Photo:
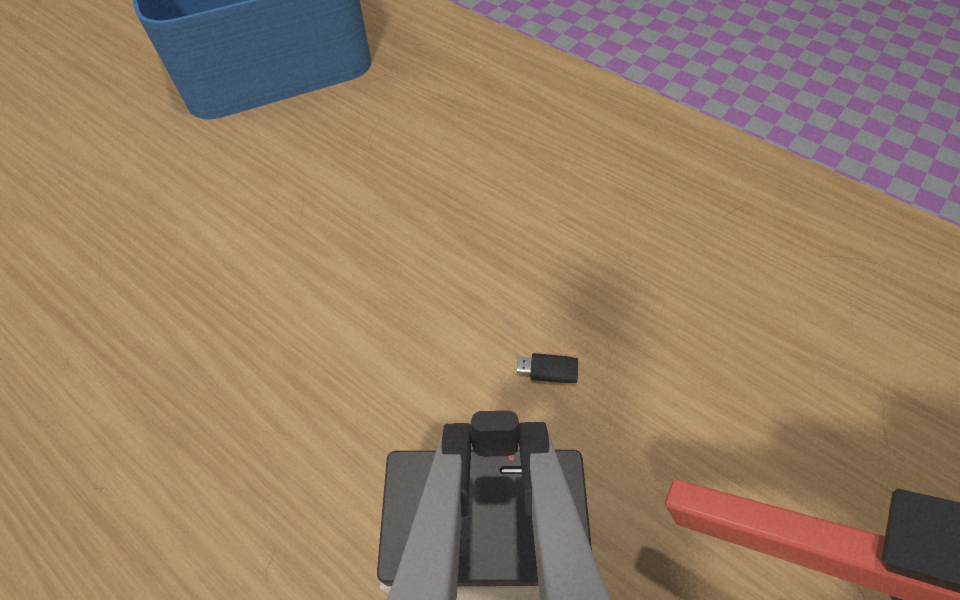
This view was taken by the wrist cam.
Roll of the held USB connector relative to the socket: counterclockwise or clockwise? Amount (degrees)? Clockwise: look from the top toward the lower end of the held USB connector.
0.1° counterclockwise
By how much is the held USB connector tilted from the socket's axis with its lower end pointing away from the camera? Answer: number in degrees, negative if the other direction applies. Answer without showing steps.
0.3
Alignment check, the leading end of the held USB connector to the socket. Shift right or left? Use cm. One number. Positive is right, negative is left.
0.6
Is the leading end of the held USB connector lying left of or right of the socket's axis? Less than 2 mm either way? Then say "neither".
Left
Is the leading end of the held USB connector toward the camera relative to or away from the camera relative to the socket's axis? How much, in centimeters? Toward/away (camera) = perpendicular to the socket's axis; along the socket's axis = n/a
0.1 cm toward
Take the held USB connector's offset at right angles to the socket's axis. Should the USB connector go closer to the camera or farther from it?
Farther
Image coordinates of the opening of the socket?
(511, 470)
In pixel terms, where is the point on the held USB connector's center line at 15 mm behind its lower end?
(495, 437)
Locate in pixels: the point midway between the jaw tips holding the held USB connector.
(495, 433)
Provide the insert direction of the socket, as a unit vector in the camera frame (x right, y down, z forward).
[0.01, 0.53, 0.85]
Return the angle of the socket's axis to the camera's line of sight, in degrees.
15.8
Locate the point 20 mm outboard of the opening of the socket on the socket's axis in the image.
(514, 452)
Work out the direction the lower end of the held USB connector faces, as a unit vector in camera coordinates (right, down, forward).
[0.03, 0.53, 0.85]
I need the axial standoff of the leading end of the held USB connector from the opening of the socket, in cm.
2.1
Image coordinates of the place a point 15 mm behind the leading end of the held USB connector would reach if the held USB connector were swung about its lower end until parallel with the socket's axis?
(496, 437)
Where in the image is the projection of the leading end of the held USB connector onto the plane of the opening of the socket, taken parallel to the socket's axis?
(494, 472)
